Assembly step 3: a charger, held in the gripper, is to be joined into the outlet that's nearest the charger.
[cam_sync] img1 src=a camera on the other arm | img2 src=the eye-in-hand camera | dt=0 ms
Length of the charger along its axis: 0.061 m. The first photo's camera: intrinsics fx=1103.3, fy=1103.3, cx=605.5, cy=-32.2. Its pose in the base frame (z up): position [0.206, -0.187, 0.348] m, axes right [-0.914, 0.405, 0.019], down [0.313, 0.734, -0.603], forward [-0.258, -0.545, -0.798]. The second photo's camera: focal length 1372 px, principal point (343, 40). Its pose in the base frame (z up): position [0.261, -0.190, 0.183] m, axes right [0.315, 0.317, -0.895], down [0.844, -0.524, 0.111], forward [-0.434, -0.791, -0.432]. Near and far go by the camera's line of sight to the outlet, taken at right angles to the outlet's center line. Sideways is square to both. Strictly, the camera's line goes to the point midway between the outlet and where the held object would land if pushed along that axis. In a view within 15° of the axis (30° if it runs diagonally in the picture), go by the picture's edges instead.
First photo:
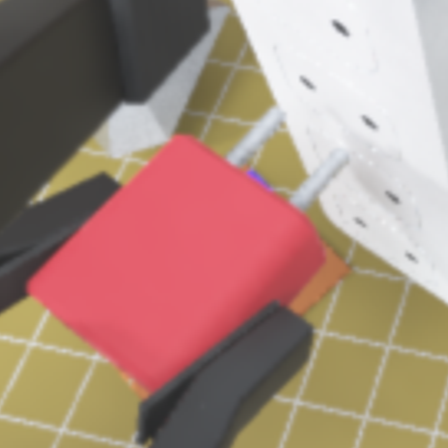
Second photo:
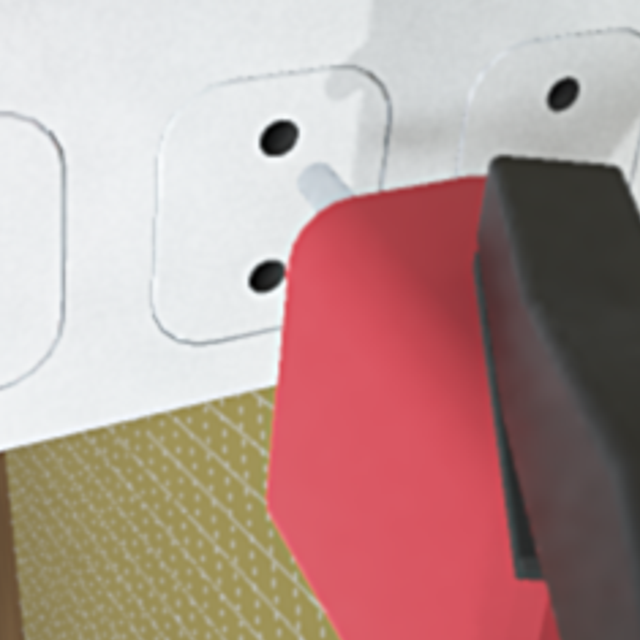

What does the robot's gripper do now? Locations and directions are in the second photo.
It's lined up and straight, so guide it straight in.
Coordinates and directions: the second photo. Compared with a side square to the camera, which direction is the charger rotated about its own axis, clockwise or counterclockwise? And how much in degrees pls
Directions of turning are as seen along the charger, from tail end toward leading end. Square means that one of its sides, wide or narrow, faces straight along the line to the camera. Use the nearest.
clockwise, 35°
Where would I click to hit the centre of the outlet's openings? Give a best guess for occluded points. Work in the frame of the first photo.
(338, 103)
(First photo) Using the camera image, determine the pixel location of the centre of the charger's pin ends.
(312, 131)
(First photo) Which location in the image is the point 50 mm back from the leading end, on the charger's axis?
(146, 312)
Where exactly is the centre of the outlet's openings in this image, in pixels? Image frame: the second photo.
(273, 209)
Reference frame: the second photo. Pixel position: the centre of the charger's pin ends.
(306, 250)
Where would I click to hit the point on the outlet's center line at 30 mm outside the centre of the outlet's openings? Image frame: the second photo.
(393, 367)
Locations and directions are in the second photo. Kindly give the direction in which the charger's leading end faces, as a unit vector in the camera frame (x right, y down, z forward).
[-0.44, -0.42, 0.80]
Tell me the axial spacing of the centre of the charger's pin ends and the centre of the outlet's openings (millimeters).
8.9 mm
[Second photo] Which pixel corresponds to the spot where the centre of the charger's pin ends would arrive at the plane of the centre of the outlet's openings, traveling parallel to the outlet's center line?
(274, 208)
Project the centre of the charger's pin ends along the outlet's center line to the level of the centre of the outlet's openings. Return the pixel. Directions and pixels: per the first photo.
(338, 103)
